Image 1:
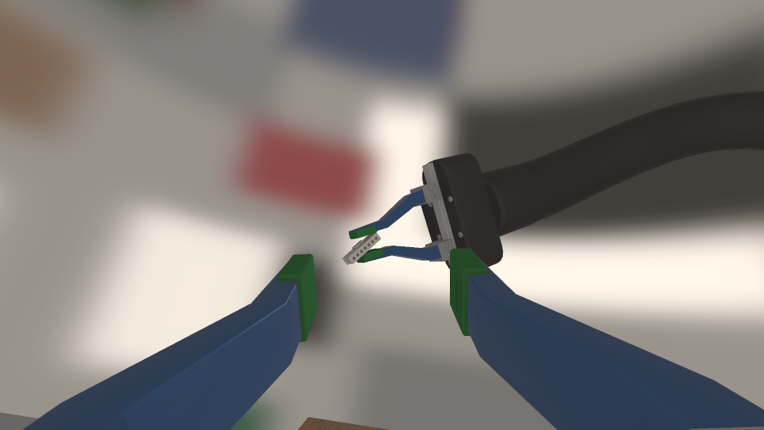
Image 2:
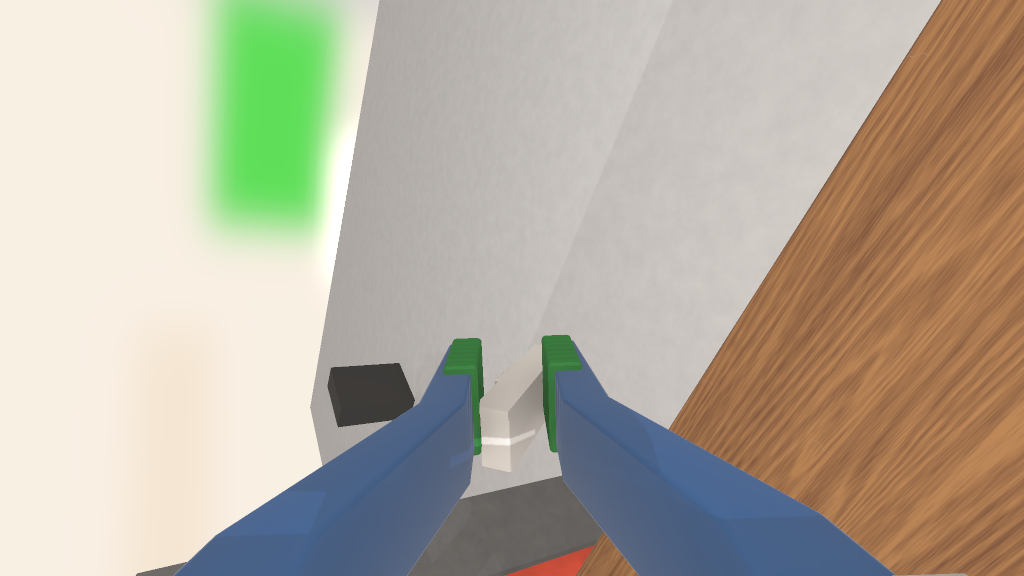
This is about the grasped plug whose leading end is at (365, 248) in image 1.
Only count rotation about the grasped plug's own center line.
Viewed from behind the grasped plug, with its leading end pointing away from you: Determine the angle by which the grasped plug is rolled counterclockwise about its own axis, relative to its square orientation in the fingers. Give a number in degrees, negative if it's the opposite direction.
-24
